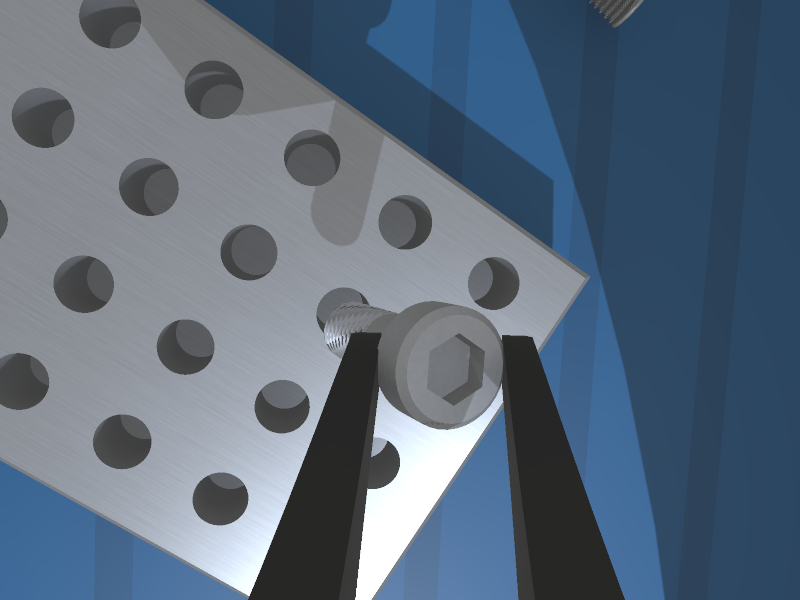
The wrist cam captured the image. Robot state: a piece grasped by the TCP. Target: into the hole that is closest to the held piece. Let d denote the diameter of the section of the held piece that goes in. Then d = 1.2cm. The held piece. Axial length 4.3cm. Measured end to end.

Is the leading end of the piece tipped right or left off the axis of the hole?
left

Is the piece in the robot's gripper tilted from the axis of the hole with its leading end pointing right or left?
left

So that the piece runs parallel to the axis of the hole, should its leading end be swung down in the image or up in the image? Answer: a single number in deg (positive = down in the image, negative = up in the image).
1

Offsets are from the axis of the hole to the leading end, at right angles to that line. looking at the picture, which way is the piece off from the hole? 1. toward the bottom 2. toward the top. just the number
1

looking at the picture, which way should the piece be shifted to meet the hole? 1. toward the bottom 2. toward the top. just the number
2

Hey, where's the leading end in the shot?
[350, 330]

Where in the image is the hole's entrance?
[343, 314]

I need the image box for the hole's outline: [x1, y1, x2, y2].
[316, 287, 370, 341]

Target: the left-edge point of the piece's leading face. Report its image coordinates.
[323, 332]

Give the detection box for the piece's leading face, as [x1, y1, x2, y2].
[323, 302, 376, 358]

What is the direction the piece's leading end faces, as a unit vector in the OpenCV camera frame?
[-0.43, -0.09, 0.90]

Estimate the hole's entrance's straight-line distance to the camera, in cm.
16.3 cm

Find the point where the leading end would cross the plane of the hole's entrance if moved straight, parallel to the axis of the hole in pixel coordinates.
[343, 317]

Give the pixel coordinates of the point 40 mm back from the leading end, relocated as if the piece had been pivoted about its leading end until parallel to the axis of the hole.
[368, 366]
